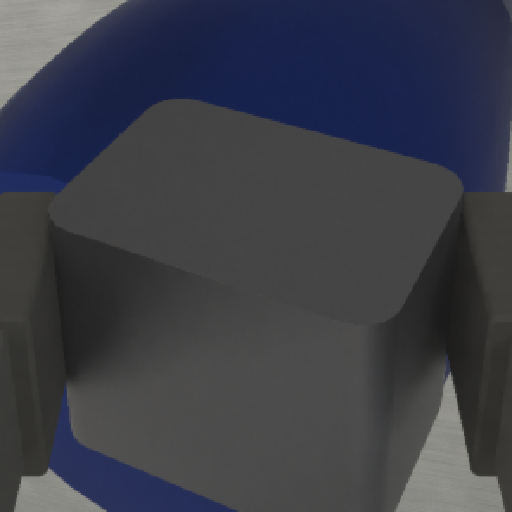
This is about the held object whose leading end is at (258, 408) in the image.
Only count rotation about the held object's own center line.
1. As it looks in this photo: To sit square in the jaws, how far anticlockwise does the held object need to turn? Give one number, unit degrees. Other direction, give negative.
26
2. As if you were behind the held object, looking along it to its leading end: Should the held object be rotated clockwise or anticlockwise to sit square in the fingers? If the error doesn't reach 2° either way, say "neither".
anticlockwise
